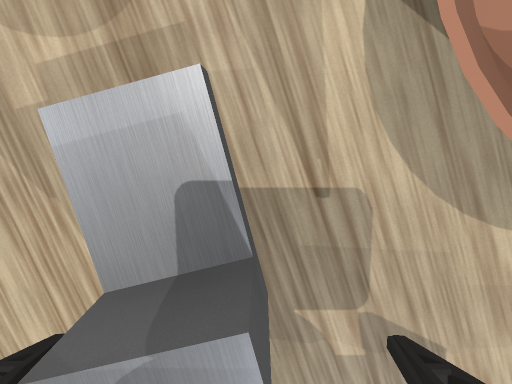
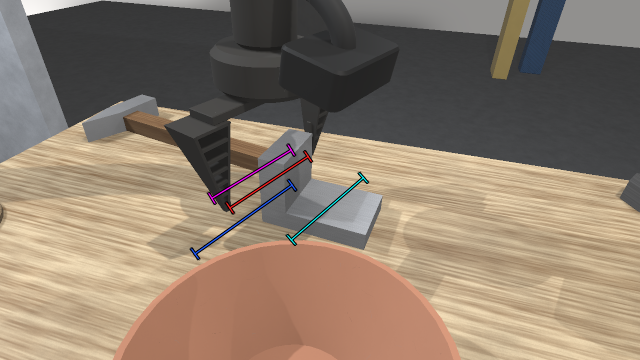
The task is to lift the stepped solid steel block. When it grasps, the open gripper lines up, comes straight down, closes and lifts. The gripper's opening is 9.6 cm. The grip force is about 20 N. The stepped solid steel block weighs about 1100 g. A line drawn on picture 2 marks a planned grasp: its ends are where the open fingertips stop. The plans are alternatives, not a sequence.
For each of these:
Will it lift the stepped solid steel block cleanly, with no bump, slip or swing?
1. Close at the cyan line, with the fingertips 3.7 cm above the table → No.
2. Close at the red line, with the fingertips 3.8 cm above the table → No.
